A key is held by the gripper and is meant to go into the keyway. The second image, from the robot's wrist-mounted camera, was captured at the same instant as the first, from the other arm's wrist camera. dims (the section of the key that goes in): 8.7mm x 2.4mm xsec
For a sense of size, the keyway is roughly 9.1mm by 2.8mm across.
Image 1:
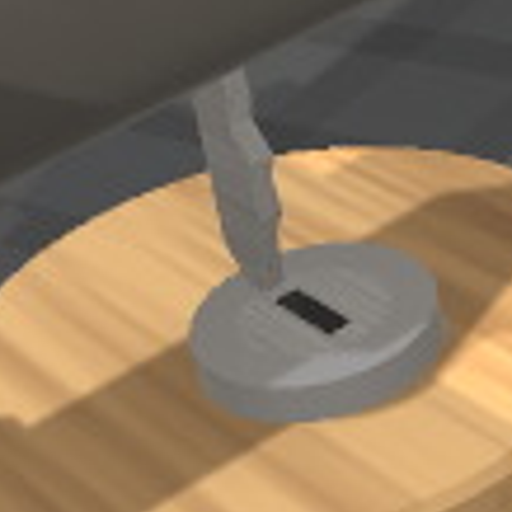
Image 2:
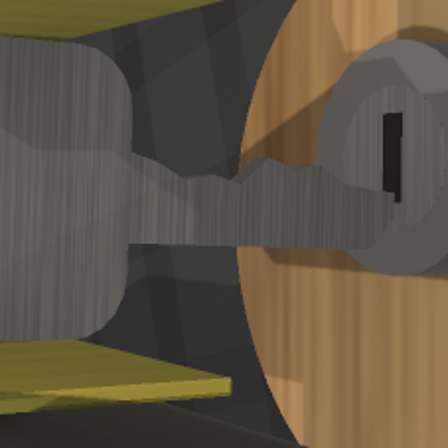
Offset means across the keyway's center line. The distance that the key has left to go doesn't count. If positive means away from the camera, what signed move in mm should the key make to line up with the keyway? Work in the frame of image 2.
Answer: +1.4 mm

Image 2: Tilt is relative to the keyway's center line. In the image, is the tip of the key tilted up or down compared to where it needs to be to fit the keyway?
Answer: down

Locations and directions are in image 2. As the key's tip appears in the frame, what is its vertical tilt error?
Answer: Tip tilted down

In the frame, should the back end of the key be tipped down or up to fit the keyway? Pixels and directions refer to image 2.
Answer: down

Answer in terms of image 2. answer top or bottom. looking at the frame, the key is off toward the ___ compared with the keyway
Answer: bottom
